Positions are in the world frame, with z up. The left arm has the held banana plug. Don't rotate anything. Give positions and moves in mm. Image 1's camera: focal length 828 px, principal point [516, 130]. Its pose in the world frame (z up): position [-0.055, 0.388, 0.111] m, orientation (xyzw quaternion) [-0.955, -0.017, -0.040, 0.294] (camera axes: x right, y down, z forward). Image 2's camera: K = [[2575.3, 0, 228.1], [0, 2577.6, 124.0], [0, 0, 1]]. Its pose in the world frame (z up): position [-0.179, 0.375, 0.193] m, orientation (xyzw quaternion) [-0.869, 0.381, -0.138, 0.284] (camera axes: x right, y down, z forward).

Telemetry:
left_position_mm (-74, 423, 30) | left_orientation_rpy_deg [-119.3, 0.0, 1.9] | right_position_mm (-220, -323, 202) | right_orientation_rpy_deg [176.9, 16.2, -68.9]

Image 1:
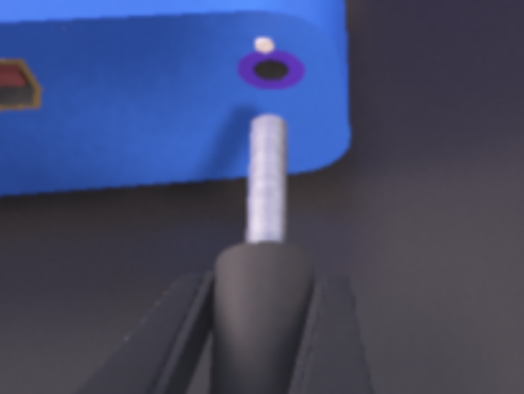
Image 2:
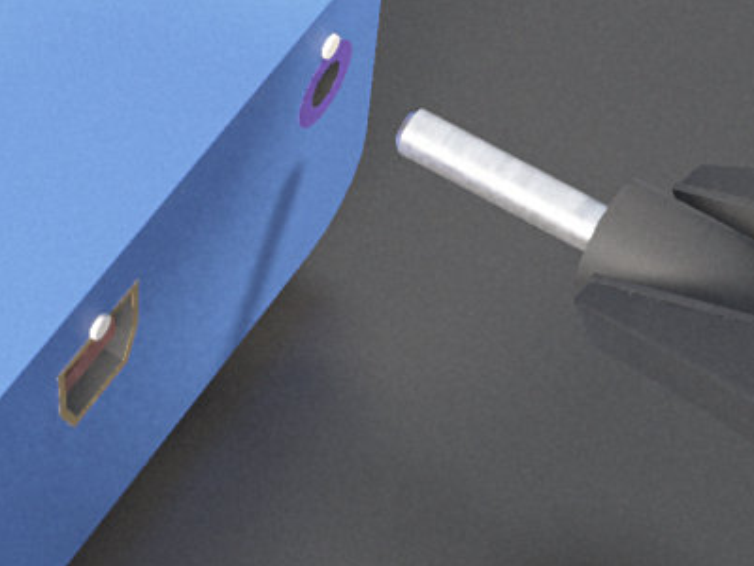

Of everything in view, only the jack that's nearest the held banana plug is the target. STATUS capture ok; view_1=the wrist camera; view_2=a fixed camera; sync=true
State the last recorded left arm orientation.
[-119.3, 0.0, 1.9]
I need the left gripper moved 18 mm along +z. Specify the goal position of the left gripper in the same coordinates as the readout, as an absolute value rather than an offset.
(-74, 423, 48)
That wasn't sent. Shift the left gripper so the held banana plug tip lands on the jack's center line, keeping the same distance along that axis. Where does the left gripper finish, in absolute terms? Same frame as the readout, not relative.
(-74, 423, 30)
